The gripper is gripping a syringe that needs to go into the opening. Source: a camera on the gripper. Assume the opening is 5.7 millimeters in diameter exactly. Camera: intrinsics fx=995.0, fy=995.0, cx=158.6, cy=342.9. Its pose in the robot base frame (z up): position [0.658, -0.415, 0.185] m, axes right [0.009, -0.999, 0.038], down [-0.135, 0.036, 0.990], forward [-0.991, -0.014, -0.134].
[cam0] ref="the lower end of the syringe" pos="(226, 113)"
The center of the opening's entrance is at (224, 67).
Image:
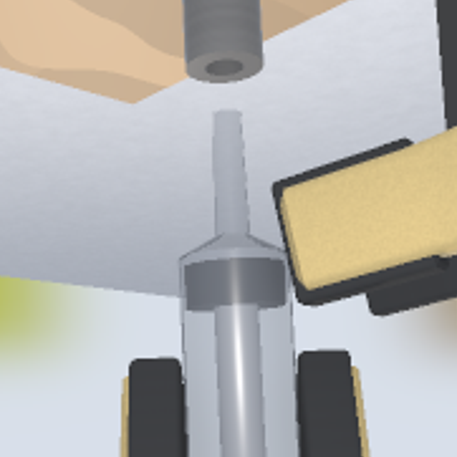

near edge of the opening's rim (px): (224, 59)
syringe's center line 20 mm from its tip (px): (233, 250)
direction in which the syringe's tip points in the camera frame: [-0.04, -1.00, 0.06]
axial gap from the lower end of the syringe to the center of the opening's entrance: 7.0 mm
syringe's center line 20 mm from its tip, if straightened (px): (233, 248)
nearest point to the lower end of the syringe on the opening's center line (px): (226, 113)
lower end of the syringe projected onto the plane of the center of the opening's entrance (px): (224, 67)

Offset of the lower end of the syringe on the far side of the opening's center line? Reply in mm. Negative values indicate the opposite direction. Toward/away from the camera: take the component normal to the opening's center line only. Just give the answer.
0.0

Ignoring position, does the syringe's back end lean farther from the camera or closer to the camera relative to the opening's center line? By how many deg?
4 deg farther

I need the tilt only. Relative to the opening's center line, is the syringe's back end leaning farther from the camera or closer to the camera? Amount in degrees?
4 deg farther

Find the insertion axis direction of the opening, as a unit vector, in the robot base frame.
[0.00, 0.00, -1.00]

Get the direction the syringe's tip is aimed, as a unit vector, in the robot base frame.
[0.07, 0.01, -1.00]

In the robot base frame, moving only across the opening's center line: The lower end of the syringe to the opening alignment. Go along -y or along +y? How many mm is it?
0.0 mm

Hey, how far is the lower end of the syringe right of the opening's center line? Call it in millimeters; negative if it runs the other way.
0.0
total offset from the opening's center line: 0.0 mm
